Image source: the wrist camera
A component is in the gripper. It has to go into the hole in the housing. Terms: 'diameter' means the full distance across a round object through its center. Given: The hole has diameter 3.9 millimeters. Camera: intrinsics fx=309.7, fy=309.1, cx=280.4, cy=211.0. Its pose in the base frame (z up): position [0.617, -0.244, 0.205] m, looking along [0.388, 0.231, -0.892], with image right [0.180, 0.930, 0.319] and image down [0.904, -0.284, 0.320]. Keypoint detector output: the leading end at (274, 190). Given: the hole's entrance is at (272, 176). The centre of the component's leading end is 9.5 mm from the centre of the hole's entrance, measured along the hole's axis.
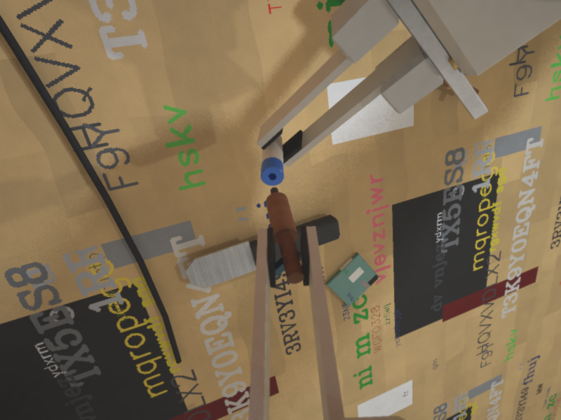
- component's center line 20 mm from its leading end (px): (281, 219)
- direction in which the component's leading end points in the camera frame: [-0.16, -0.65, 0.74]
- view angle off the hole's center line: 34.7°
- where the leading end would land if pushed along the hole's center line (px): (274, 178)
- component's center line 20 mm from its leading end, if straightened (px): (274, 220)

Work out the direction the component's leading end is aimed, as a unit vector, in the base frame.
[-0.33, 0.21, -0.92]

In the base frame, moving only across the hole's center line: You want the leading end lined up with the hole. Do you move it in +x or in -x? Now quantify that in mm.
0.8 mm -x

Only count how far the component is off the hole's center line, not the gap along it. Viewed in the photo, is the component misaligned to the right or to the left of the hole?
Right

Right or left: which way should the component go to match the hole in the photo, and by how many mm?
Left, 0.8 mm

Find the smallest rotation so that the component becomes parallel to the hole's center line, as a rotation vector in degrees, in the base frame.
[8, -1, -3]
